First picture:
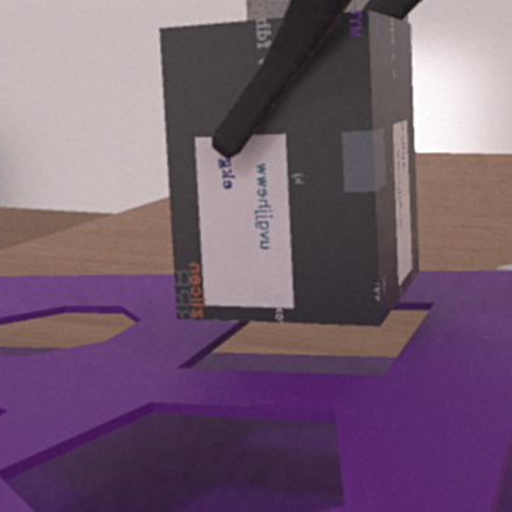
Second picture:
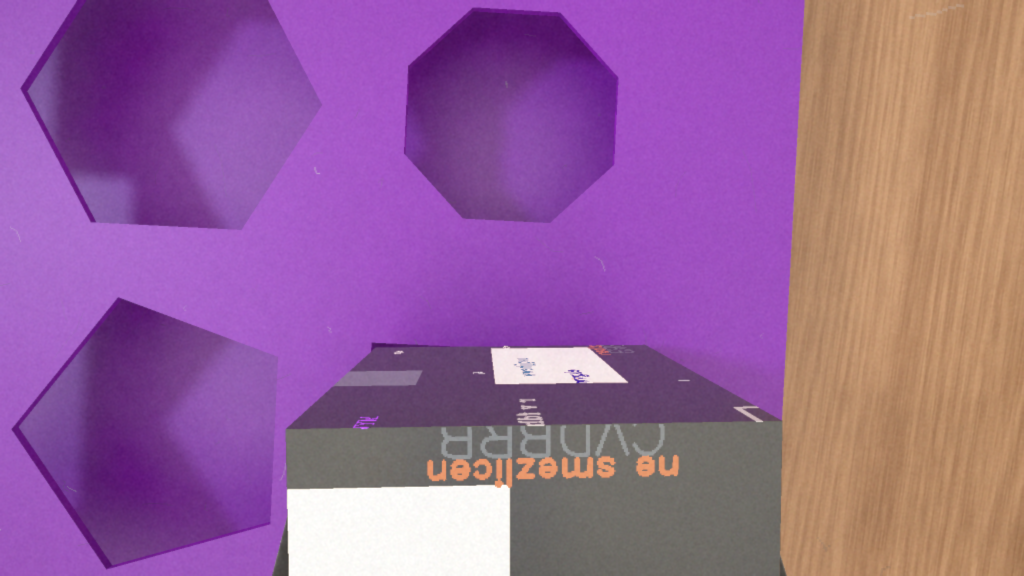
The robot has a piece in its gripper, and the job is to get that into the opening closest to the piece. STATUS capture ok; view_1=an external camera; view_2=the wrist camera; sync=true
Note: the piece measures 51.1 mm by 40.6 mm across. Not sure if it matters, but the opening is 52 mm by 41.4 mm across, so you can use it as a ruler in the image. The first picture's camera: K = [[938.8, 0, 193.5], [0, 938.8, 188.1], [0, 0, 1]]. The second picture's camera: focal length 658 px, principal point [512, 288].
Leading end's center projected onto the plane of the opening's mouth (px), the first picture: [311, 328]
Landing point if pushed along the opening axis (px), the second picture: [511, 441]
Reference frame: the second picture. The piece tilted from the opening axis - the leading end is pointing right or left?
Left
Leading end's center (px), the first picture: [307, 293]
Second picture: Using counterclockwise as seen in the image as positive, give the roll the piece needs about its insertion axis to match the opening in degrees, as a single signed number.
-3
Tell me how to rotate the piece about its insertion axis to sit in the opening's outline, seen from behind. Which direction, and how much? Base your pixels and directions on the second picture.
Clockwise, 3 degrees
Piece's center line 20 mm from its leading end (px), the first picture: [303, 202]
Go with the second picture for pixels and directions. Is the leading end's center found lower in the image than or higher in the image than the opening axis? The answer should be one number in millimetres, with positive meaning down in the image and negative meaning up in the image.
-1.8
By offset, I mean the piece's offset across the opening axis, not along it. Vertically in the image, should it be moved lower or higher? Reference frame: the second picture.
Lower
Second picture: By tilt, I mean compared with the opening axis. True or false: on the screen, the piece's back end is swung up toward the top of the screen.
False
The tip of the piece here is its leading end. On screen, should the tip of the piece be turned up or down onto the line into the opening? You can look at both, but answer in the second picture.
down
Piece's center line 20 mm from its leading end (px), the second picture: [518, 488]
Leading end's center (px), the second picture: [512, 451]
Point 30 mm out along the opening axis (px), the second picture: [494, 499]
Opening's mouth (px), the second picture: [495, 450]
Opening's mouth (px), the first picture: [315, 332]
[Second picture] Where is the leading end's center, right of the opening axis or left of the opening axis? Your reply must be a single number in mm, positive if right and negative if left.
3.3
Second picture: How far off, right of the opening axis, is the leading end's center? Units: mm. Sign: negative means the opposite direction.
3.3
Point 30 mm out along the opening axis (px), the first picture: [302, 194]
